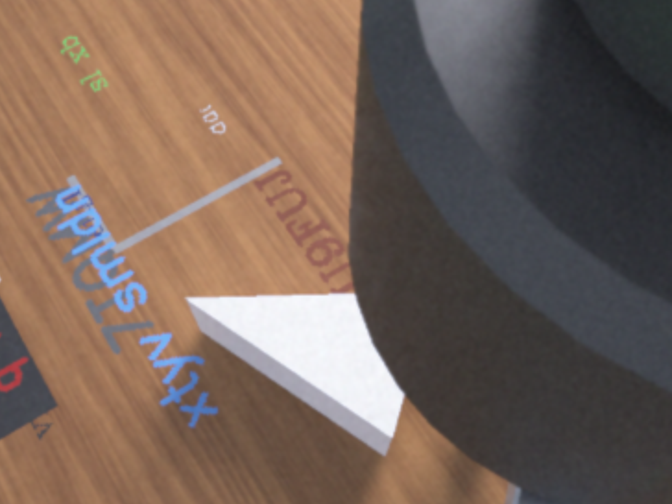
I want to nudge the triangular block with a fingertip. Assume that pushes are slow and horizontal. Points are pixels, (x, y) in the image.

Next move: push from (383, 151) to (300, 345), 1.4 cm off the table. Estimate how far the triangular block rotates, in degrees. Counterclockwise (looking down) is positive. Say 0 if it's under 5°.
26

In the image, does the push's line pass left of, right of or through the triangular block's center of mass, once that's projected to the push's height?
Left of it

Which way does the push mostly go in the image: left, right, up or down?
down
